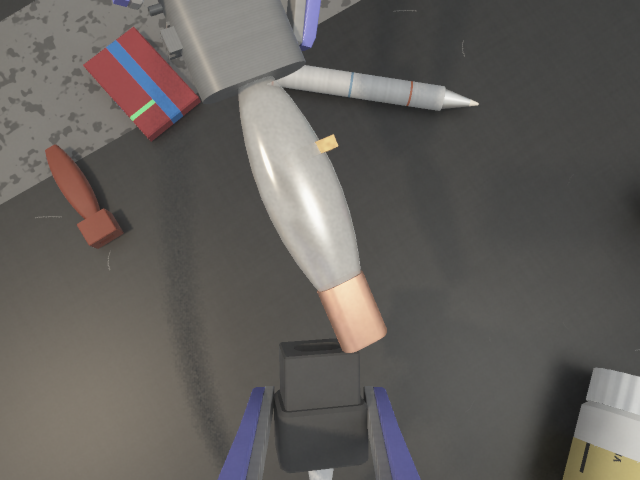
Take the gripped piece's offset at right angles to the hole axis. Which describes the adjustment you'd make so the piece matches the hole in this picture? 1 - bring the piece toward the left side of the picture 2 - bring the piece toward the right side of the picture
1

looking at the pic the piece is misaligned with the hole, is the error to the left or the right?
to the right

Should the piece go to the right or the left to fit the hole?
It should go to the left.

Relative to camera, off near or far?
Near

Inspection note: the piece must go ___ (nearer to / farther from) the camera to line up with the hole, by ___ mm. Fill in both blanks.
Farther from, 9 mm

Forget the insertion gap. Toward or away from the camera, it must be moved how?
Away from the camera

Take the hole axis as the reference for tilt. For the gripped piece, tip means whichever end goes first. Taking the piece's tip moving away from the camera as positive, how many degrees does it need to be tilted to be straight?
-3°

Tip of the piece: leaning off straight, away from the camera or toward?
Away

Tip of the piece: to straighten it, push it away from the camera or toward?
Toward

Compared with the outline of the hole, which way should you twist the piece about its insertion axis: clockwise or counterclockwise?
Twist it clockwise.

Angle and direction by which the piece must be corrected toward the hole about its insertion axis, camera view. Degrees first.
6° clockwise

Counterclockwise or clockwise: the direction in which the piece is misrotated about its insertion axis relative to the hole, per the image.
counterclockwise

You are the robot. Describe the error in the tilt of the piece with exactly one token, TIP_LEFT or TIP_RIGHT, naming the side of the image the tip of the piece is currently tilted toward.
TIP_RIGHT

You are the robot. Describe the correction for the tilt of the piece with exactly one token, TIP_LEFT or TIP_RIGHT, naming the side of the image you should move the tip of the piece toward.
TIP_LEFT
